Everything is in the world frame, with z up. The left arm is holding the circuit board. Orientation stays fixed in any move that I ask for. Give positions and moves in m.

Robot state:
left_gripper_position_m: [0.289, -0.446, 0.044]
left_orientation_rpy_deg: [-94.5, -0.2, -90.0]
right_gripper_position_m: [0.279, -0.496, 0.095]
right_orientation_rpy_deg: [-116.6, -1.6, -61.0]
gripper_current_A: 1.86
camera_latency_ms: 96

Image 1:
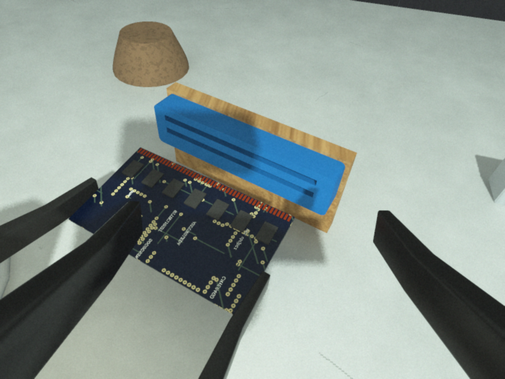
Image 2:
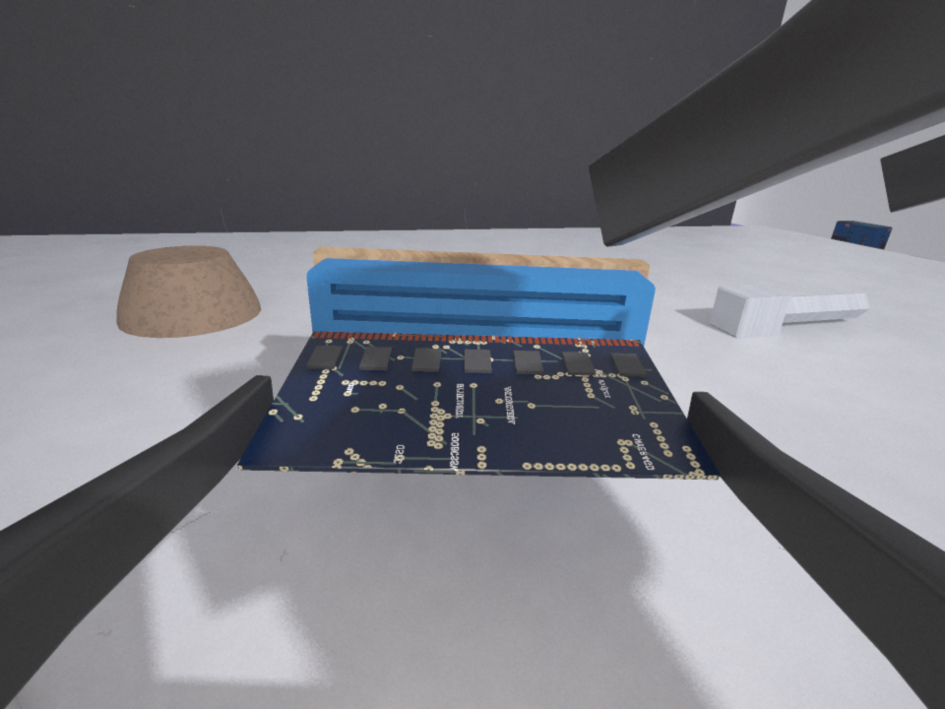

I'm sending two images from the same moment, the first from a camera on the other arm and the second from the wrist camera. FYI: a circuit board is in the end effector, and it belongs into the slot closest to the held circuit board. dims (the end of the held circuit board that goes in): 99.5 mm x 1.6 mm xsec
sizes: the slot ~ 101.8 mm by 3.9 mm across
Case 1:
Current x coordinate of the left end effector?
0.289

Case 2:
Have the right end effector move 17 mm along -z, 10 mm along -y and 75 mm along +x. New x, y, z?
[0.354, -0.506, 0.078]

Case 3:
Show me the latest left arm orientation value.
[-94.5, -0.2, -90.0]
